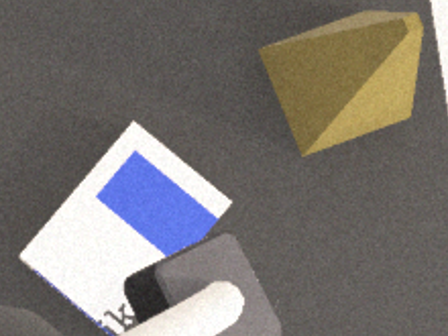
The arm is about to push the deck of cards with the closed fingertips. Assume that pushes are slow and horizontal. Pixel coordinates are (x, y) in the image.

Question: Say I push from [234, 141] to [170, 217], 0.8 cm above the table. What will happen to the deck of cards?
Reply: It slides, and turns clockwise by about 15° (seen from above).
